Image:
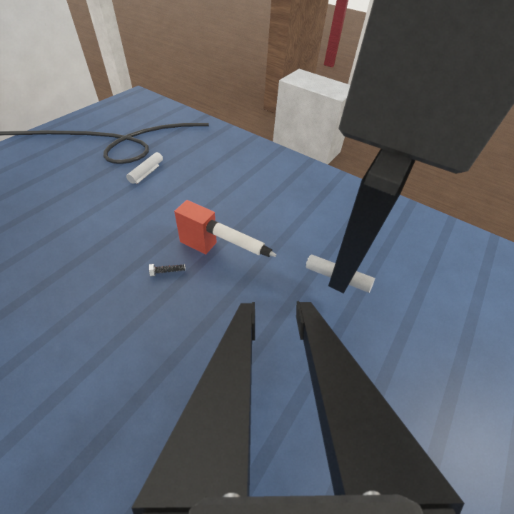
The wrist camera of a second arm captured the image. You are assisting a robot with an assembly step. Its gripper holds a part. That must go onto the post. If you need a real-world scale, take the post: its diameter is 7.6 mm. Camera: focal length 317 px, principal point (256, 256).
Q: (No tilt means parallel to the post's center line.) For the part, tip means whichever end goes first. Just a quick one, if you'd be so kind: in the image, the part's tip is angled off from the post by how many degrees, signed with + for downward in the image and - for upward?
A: +3°
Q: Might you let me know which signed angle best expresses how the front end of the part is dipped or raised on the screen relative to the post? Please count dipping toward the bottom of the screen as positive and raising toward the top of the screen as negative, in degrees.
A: +3°
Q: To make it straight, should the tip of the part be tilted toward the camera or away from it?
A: The tip should be tilted 8° toward the camera.
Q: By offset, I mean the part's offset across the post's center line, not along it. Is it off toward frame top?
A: Yes
